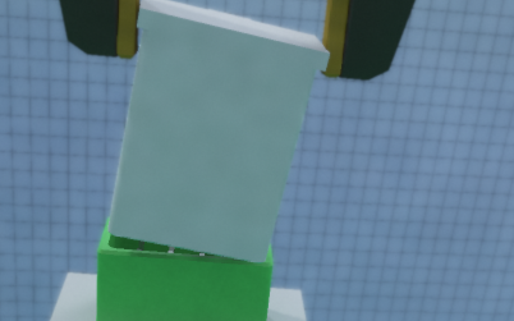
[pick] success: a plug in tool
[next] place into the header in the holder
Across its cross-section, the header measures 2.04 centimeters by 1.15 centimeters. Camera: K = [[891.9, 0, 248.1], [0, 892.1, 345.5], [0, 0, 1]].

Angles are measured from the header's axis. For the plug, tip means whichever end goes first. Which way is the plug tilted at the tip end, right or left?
Left
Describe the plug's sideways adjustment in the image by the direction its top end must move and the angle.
Left, 8°
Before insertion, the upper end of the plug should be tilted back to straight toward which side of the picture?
Left
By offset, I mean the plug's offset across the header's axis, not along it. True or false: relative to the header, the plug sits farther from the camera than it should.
False
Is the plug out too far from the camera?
No
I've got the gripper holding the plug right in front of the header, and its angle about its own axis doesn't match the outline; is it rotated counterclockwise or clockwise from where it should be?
It's rotated 3° counterclockwise from where it should be.
